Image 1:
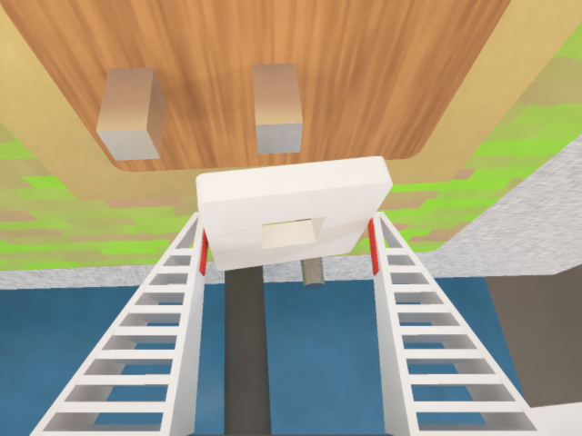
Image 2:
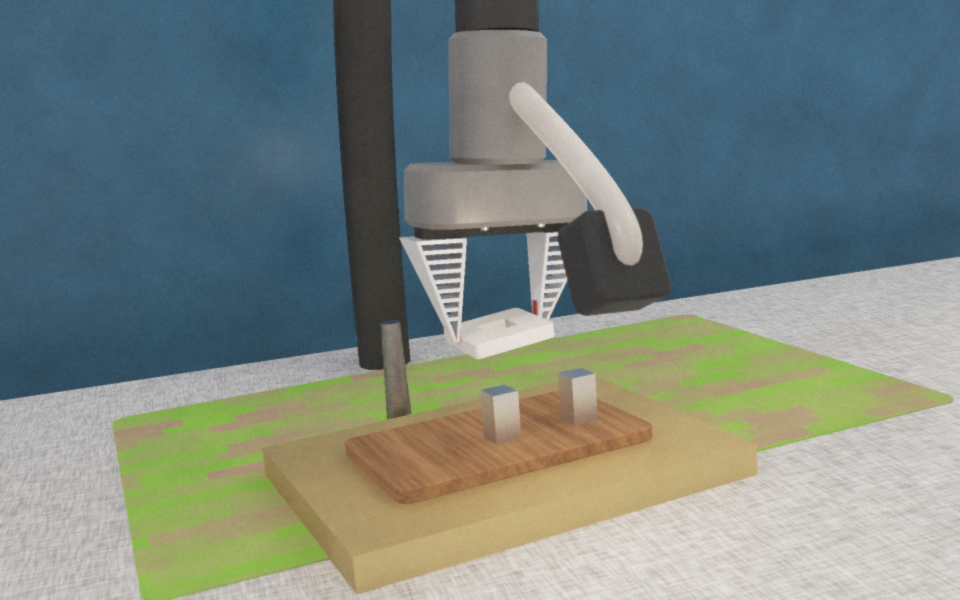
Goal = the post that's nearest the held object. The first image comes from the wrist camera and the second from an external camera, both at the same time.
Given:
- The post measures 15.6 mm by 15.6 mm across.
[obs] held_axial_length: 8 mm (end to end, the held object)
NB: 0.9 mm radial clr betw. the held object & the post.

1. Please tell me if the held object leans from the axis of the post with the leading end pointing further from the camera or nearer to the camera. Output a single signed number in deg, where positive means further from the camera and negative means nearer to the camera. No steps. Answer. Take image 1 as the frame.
0
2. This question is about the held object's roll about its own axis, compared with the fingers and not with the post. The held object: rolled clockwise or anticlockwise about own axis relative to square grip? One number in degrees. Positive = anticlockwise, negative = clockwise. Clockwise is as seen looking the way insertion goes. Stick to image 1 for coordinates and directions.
-5
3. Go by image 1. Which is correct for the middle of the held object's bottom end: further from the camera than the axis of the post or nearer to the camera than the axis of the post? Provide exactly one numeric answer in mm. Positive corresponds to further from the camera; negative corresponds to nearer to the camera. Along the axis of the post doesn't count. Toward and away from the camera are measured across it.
-4.8
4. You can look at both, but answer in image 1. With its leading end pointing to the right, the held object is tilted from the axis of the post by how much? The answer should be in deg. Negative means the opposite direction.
-5
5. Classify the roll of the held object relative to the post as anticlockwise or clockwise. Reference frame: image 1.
Clockwise
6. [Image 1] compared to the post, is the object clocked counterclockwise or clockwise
clockwise
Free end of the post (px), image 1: x=279, y=139
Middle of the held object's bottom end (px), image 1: x=286, y=210
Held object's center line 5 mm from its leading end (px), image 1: x=289, y=225
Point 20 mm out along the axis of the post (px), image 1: x=283, y=188
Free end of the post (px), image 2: x=499, y=390
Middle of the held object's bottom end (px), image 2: x=499, y=339
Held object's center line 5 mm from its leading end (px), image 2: x=497, y=330
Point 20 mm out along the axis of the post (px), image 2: x=496, y=355
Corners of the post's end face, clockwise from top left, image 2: x=480, y=389, x=505, y=384, x=518, y=390, x=492, y=396
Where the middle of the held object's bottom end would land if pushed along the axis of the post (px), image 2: x=503, y=392
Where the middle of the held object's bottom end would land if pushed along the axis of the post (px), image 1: x=279, y=129
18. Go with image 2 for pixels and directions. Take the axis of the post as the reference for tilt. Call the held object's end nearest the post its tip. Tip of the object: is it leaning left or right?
Right.
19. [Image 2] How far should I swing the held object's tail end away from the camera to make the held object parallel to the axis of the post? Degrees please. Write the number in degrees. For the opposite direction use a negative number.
2
